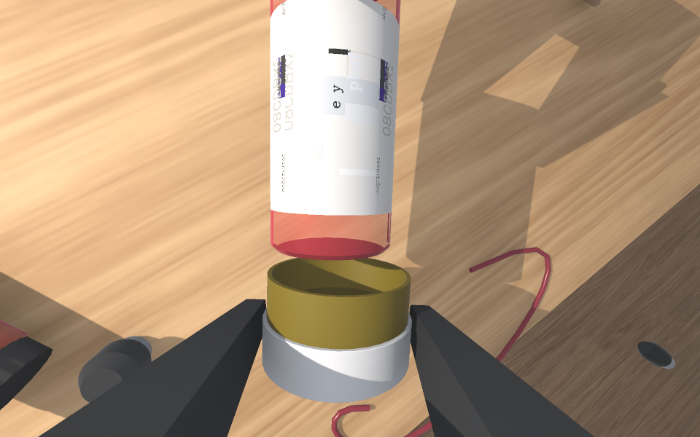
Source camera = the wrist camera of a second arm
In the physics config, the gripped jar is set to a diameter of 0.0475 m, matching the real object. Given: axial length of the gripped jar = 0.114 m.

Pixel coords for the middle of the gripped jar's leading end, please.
(330, 246)
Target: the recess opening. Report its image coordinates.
(339, 271)
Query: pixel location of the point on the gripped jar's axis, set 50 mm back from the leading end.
(333, 120)
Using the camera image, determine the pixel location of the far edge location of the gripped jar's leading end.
(332, 237)
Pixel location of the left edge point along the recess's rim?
(273, 269)
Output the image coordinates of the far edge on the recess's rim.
(339, 255)
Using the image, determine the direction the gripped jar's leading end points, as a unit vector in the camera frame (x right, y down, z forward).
[-0.03, 0.99, 0.11]
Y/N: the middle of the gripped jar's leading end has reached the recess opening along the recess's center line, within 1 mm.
No
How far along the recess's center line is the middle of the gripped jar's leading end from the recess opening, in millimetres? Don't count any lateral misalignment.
10.1 mm
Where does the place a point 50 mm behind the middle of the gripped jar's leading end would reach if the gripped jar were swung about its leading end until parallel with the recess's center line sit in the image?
(335, 120)
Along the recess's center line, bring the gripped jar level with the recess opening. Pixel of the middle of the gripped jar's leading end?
(330, 271)
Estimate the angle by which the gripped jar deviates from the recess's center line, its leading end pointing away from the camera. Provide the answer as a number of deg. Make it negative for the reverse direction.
0
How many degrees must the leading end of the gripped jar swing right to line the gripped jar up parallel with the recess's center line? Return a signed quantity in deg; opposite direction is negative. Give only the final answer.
-1
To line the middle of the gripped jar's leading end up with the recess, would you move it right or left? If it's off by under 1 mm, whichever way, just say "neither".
Right
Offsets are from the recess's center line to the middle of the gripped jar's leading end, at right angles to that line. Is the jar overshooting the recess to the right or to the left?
left
